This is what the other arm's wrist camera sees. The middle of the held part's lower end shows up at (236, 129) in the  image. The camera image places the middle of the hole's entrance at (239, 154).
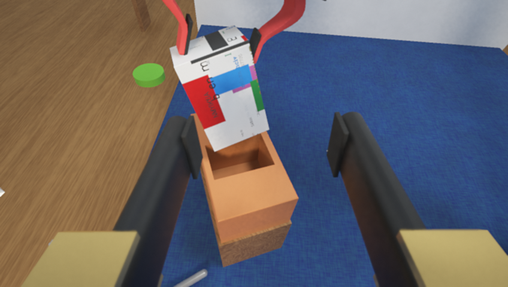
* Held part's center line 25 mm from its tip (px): (229, 108)
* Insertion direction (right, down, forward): [-0.05, 0.62, 0.78]
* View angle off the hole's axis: 36°
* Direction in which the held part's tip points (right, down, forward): [0.21, 0.68, 0.70]
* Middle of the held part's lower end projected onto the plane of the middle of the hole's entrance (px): (236, 142)
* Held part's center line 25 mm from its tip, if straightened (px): (236, 110)

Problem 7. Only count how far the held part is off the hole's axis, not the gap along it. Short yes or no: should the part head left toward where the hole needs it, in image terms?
No

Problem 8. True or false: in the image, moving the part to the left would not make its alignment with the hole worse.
False

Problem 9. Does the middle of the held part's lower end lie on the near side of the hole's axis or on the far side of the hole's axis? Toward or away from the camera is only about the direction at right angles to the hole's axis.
Far side

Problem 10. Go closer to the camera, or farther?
Closer.

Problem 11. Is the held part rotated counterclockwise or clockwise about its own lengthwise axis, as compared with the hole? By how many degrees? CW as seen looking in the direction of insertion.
1° counterclockwise

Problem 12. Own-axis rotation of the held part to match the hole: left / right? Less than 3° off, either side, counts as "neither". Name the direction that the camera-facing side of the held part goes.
neither

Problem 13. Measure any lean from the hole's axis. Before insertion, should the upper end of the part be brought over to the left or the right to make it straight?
right

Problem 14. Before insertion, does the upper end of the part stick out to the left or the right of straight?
left

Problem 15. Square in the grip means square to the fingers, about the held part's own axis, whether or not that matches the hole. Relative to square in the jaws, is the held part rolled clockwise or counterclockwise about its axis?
Clockwise

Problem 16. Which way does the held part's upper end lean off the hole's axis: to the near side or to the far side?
Far side

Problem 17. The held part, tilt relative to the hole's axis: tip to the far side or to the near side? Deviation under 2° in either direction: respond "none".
Near side

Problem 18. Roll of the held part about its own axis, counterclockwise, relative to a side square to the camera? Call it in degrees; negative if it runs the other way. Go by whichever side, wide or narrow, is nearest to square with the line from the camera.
4
